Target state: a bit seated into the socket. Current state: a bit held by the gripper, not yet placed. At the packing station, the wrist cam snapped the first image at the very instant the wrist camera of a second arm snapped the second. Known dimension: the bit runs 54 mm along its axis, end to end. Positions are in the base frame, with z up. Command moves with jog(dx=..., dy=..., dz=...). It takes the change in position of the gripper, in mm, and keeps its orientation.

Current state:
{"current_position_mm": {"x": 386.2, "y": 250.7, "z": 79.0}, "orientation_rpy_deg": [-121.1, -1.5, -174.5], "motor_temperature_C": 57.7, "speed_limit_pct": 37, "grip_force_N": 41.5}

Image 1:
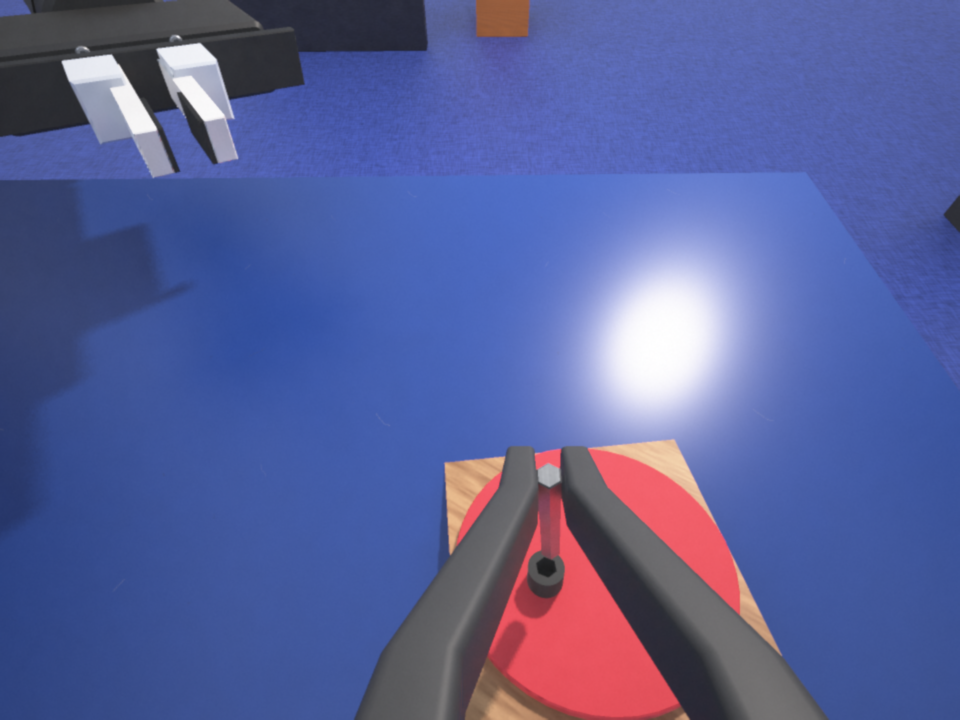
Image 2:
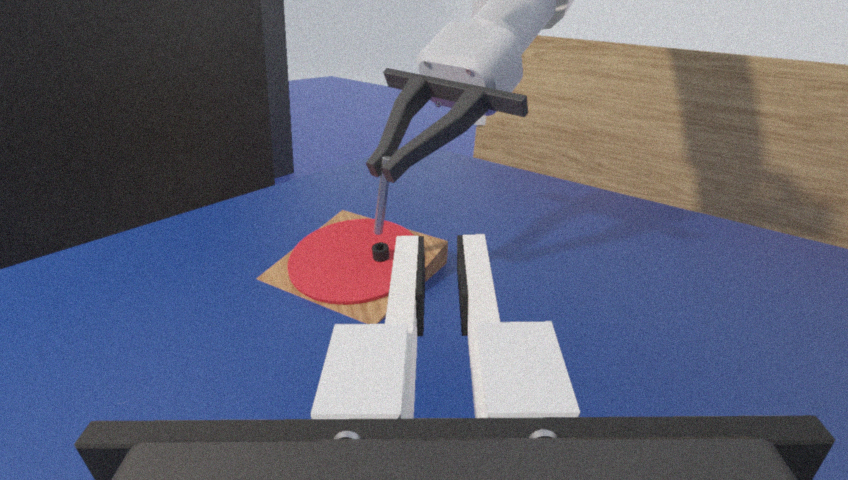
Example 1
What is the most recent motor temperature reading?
57.7 C
